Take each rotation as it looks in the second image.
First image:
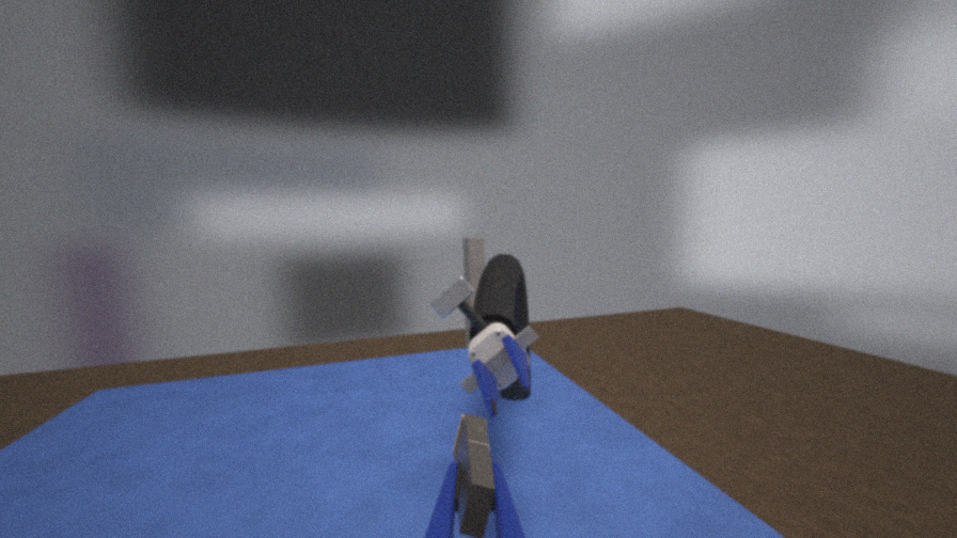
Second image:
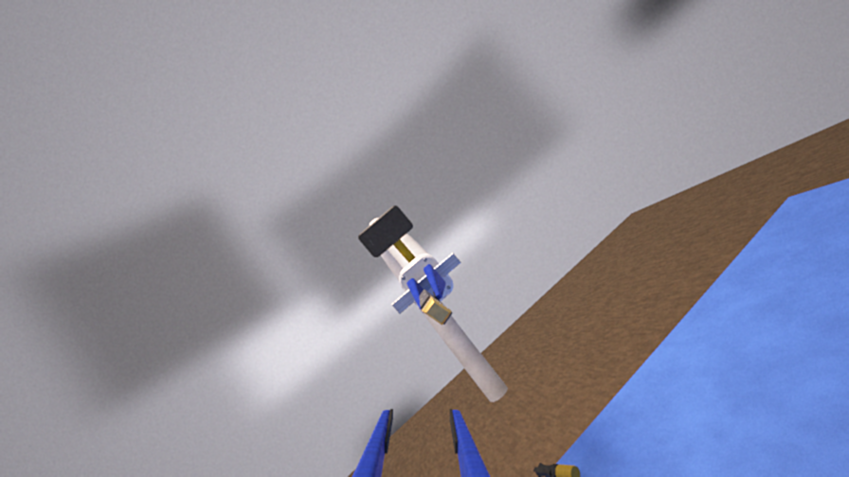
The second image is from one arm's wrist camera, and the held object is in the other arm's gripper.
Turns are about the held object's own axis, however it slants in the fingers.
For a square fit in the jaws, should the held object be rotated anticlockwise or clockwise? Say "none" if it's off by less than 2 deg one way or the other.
clockwise
